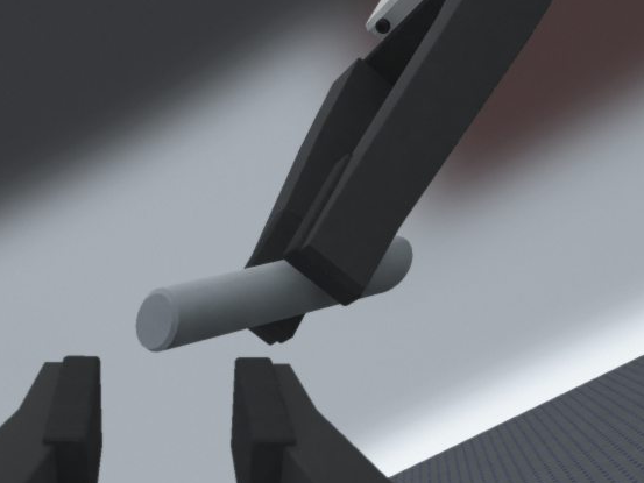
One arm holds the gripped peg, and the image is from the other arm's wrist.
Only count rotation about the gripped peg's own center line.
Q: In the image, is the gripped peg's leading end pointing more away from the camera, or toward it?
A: Toward

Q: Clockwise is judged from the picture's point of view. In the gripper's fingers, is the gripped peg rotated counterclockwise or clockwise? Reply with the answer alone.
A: Counterclockwise
